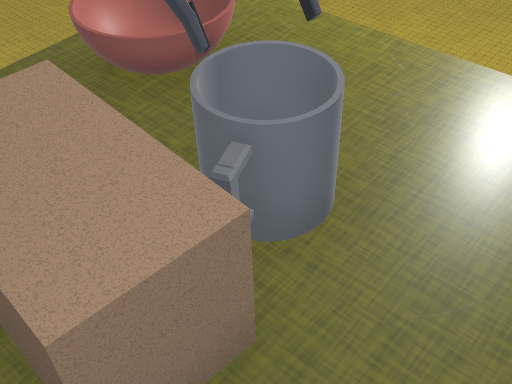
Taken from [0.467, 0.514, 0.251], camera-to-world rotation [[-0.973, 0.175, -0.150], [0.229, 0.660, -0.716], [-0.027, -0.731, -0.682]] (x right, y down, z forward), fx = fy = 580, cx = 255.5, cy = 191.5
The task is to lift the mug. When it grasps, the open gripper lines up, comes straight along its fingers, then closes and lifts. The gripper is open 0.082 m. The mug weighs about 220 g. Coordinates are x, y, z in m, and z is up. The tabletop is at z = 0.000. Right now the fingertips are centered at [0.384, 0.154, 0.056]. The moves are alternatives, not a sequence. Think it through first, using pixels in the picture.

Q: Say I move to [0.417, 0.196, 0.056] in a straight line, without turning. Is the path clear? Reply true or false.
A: Path of the gripper's tip: [261, 33] to [225, 71]
Height above the table: 0.056 m to 0.056 m
Nothing is in the way.
Answer: true

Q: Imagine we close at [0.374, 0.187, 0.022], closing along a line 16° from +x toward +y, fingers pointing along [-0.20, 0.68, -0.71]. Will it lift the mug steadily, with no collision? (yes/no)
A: Open fingertips: [235, 117] and [335, 81]
Their height above the table: 0.022 m
Way in: clear.
Between the pads: nothing. They close 0.016 m short of it.
Answer: no
